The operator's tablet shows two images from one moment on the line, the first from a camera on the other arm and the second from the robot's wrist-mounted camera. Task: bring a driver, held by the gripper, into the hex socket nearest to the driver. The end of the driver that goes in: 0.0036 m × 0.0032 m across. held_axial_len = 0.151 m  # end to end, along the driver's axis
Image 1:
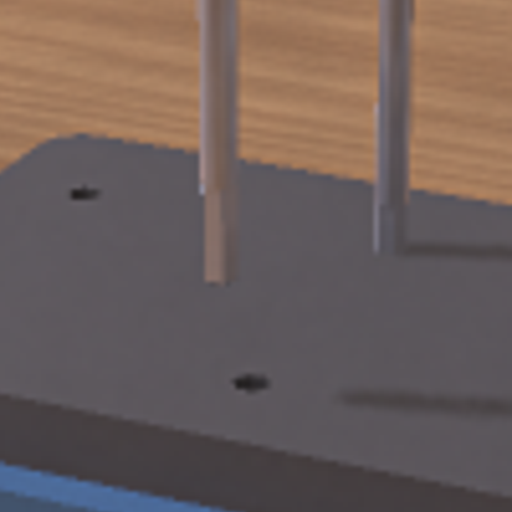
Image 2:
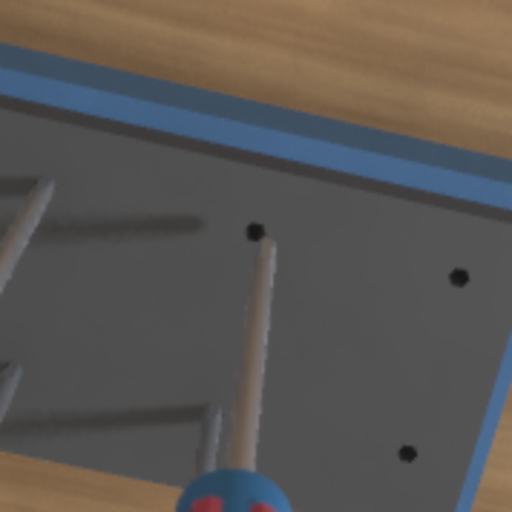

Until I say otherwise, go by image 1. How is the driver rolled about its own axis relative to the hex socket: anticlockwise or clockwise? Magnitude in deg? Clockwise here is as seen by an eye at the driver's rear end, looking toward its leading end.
Unclear from this view: probably between 27° clockwise and 8° anticlockwise. A closer look or another angle would help.
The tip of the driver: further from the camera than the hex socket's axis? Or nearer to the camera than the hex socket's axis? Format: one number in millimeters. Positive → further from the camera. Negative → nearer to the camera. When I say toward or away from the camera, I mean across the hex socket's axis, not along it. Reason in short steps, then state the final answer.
Image 1: leading end at (221, 278), hex socket at (251, 382)
Image 2: leading end at (265, 245), hex socket at (254, 232)
Let g be the gap along the axis, d the offset away from image 1's camera, and s the offset to the right in image 1
s ≈ -2.9 mm
In image 1 it looks 10.1 mm out along the axis: 0.9 g + 0.44 d = 10.1
In image 2 it looks 2.0 mm out along the axis: 0.36 g + 0.88 d + 0.32 s = 2.0
Solving: g = 12.0 mm, d = -1.6 mm
Answer: -1.6
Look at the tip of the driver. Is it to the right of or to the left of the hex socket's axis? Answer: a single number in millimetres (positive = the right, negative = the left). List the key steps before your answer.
Leading end at (221, 278), hex socket at (251, 382)
Gap along the axis ≈ 12.0 mm
Pushed straight in, it lands at (222, 390)
Its miss has a component of 29.2 px to the left
Scale that way ≈ 10.14 px/mm
Offset = 29.2 / 10.14 = 2.9 mm
Answer: -2.9
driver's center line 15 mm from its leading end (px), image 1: (219, 131)
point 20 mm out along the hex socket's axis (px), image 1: (250, 194)
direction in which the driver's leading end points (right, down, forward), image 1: [-0.02, 0.88, 0.48]
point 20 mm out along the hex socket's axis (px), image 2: (248, 275)
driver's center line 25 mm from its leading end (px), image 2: (258, 305)
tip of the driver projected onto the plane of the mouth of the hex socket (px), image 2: (268, 221)
